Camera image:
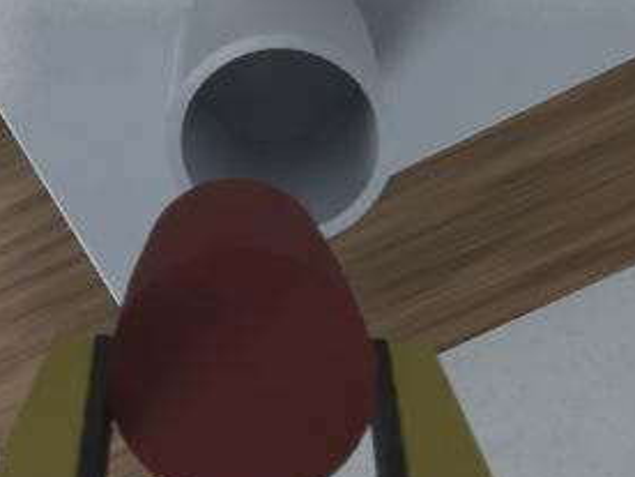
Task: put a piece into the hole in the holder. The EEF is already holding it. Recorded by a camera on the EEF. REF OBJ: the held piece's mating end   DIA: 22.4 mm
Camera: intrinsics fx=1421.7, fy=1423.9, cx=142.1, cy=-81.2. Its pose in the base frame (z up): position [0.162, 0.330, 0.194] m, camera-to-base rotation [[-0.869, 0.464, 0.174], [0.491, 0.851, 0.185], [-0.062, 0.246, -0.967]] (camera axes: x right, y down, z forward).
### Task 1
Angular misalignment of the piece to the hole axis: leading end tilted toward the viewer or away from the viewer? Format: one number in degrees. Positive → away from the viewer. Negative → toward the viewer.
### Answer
7
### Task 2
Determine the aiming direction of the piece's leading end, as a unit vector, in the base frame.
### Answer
[0.08, 0.11, -0.99]
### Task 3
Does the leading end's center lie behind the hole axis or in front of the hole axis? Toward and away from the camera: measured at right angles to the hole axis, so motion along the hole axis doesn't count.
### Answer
behind
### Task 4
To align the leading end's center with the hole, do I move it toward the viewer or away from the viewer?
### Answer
toward
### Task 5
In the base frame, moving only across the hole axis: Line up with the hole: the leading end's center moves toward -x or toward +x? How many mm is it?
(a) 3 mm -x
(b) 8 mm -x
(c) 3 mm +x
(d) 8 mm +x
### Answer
b
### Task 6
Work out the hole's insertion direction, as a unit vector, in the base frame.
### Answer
[0.00, 0.00, -1.00]
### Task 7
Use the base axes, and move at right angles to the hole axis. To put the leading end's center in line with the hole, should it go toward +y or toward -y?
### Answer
-y
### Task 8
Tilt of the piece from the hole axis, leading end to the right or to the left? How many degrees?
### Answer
left, 1 deg
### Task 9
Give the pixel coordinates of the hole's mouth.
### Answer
[279, 142]
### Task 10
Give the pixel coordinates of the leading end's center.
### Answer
[235, 267]
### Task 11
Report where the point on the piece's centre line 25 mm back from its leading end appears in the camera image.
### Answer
[240, 368]
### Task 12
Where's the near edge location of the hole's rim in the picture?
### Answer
[276, 48]
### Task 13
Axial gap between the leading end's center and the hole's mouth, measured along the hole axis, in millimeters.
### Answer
16 mm
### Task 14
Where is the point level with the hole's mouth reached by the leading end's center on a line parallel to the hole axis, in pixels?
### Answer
[235, 202]
